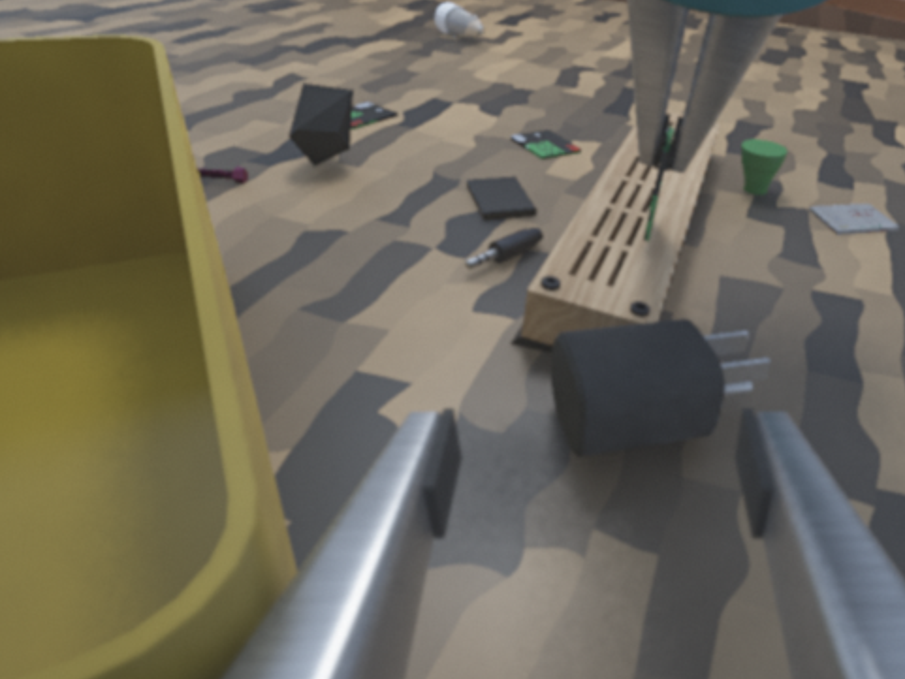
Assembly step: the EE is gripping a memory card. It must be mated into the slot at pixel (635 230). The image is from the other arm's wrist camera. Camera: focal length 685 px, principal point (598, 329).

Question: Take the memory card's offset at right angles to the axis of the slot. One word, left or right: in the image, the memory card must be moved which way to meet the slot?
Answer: left
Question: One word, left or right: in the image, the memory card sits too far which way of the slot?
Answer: right
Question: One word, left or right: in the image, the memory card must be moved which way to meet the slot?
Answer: left
